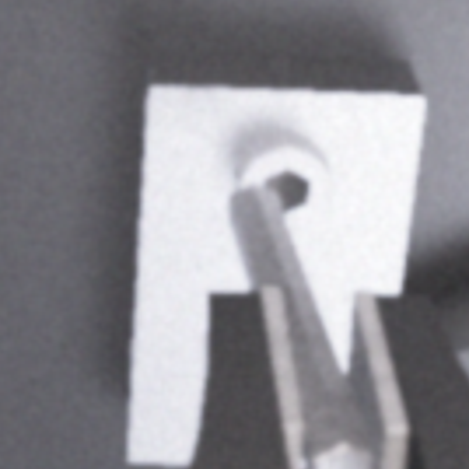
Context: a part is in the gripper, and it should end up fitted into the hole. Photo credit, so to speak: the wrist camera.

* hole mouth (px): (286, 191)
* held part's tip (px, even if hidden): (251, 204)
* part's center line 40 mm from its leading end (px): (331, 438)
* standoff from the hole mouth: 8.6 mm
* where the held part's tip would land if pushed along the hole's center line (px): (245, 166)
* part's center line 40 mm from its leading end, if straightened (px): (286, 437)
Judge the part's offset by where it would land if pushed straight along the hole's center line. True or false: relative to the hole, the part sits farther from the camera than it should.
False
